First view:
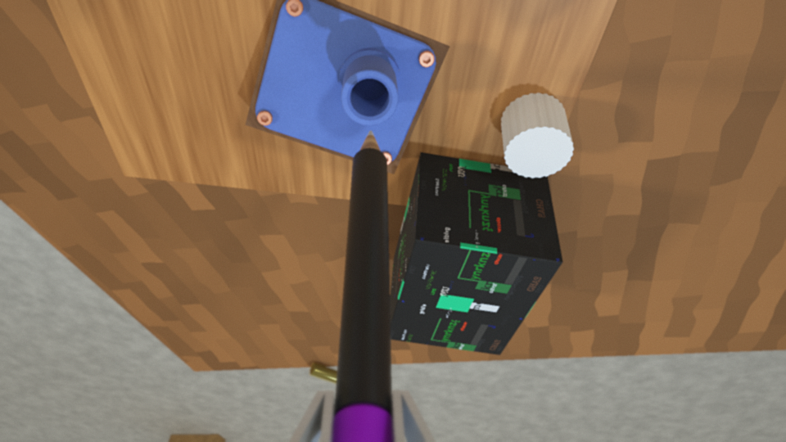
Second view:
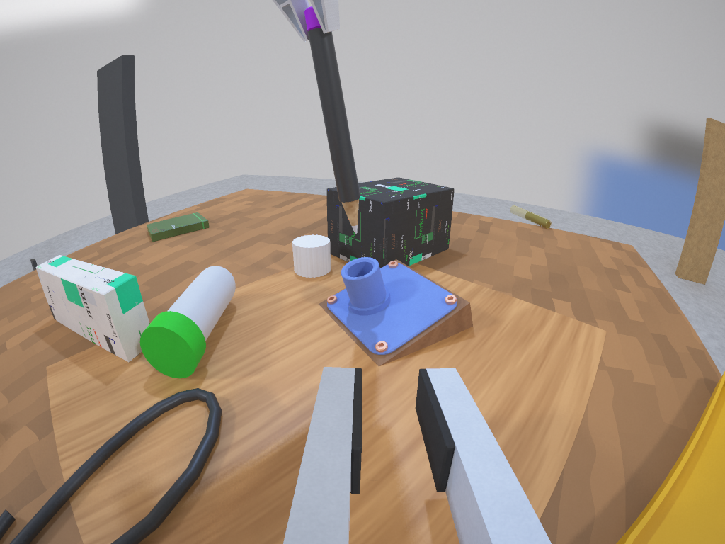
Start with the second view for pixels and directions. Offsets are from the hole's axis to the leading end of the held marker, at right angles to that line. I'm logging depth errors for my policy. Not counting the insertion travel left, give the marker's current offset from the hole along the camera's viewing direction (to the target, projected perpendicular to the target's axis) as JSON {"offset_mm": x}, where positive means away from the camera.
{"offset_mm": 4.2}
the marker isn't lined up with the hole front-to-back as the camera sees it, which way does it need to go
forward, toward the camera
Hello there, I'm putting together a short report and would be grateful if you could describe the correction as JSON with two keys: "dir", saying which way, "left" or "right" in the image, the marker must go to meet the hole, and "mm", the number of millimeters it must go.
{"dir": "left", "mm": 3.7}
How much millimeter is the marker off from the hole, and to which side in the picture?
3.7 mm to the right
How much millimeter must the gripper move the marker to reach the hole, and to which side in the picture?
3.7 mm to the left
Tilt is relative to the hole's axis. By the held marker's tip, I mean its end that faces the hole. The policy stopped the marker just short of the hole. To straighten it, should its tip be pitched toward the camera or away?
Its tip should be pitched away from the camera.
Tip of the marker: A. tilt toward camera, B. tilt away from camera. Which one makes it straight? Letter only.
B
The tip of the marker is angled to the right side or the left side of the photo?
It is angled to the left side.
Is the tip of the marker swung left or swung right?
It's swung left.
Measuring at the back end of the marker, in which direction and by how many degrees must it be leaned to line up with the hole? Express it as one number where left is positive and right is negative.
+6°
